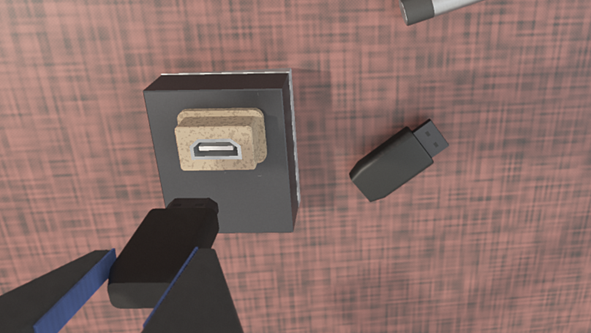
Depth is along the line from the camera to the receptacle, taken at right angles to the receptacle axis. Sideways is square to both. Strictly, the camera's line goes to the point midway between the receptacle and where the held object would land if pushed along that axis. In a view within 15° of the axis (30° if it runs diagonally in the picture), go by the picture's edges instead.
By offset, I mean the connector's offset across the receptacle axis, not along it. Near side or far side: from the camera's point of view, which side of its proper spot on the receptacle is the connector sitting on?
Far side
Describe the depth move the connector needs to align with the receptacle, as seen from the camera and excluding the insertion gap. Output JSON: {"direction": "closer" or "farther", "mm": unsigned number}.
{"direction": "closer", "mm": 3.5}
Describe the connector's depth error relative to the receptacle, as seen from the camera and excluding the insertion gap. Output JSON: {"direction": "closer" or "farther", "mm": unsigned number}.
{"direction": "farther", "mm": 3.5}
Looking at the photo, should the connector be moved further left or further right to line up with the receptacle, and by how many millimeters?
Further left, 2.5 mm
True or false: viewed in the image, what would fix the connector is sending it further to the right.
False
